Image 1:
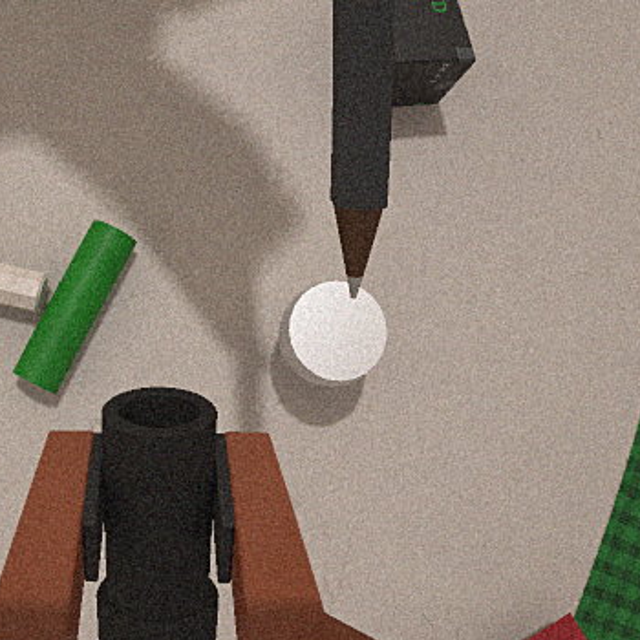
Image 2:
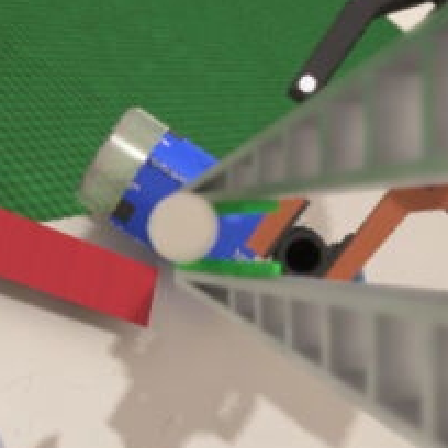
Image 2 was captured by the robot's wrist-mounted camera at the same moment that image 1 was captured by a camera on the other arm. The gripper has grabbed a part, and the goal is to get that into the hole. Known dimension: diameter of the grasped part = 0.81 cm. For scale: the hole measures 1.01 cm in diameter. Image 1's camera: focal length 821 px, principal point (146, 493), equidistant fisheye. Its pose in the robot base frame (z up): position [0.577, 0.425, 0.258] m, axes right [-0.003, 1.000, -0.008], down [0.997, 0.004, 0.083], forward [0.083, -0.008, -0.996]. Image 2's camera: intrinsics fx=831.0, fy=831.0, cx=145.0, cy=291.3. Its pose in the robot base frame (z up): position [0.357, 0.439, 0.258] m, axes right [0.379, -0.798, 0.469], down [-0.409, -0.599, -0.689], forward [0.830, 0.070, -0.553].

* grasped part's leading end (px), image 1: (353, 297)
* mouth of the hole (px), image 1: (159, 408)
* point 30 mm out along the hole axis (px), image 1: (160, 167)
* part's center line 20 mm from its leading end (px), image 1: (360, 158)
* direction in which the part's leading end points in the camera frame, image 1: [0.05, 0.82, 0.57]
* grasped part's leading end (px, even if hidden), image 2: (189, 245)
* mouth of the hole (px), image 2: (303, 256)
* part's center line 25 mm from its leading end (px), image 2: (189, 243)
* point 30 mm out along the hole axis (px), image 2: (309, 259)
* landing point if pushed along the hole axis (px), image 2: (192, 244)
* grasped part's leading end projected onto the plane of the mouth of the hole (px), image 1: (346, 364)
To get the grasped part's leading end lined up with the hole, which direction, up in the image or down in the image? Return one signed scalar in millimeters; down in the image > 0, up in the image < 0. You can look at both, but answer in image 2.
3.2
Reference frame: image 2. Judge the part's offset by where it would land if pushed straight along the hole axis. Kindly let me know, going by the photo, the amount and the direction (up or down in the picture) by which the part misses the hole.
Up, 3.2 mm
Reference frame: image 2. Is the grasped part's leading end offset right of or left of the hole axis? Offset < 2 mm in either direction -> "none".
left
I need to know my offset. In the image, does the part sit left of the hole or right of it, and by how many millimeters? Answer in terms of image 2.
Left of it, 31.5 mm
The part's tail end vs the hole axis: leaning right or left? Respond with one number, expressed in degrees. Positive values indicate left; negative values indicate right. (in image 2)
-5
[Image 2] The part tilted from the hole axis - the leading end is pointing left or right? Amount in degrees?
5° left
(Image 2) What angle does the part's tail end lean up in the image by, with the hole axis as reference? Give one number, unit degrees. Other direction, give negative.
2
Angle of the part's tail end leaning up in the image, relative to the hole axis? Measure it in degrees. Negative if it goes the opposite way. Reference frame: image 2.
2
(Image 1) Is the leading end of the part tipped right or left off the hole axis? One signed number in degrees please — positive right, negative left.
2
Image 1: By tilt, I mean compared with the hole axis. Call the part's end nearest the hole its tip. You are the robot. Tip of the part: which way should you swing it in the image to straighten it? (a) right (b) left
b
